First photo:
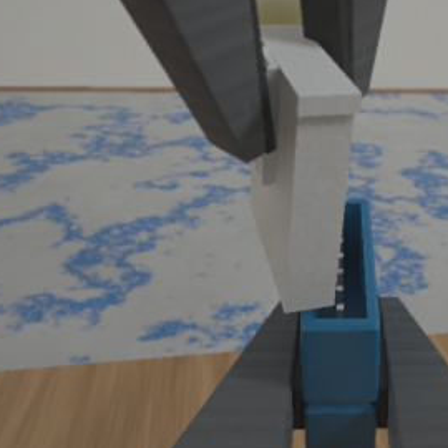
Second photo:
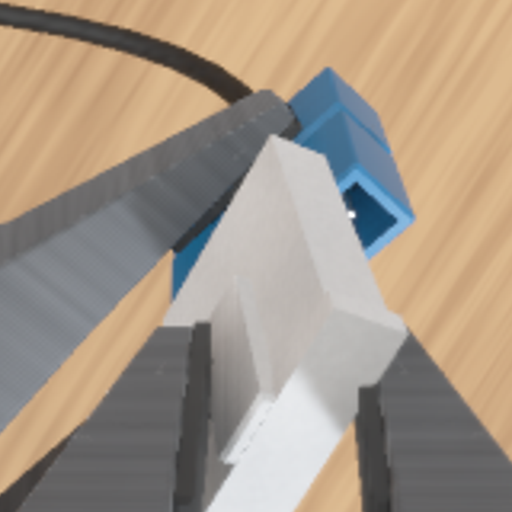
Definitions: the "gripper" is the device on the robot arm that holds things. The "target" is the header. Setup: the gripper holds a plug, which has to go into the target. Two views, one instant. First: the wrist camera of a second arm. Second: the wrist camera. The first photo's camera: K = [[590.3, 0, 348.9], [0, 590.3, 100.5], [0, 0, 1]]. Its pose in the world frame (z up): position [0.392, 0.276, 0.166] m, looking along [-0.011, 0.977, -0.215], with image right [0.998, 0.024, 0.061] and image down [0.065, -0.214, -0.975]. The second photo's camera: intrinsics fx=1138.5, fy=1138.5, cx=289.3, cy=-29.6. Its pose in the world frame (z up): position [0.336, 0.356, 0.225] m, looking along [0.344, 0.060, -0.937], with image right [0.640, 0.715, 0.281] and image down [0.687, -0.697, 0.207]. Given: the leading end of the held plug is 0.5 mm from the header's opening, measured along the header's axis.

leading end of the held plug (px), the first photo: [287, 251]
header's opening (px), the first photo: [339, 253]
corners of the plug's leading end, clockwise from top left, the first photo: [249, 207], [288, 203], [333, 307], [284, 315]
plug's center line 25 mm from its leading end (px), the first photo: [299, 60]
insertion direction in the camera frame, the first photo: [0.00, 0.91, 0.42]
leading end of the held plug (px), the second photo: [241, 237]
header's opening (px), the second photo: [292, 275]
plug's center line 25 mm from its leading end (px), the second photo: [290, 439]
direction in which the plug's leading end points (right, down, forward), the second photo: [-0.18, -0.35, 0.92]
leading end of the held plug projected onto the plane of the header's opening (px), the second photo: [241, 234]
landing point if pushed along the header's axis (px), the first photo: [287, 254]
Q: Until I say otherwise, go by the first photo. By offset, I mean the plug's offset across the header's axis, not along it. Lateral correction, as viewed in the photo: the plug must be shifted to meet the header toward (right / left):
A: Right
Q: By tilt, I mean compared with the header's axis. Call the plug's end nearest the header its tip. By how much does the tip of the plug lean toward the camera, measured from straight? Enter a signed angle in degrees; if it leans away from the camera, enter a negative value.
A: 2°
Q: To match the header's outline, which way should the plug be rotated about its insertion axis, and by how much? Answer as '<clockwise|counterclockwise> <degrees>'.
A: clockwise 18
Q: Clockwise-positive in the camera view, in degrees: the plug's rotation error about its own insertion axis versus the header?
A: -18°
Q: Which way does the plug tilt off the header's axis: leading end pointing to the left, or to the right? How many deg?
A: left, 5°
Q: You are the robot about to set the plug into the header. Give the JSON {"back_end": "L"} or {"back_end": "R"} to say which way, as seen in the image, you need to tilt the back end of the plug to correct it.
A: {"back_end": "L"}
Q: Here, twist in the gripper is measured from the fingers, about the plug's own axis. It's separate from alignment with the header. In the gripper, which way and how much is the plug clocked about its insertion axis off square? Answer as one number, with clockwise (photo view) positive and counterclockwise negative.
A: 29°
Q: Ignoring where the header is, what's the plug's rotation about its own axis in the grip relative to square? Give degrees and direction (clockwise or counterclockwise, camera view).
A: 29° clockwise
